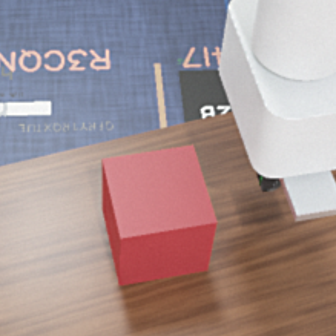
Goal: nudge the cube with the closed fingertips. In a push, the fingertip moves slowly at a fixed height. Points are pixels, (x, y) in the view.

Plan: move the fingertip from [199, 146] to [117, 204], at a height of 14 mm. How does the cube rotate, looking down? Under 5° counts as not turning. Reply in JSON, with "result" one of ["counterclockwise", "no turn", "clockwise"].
{"result": "counterclockwise"}
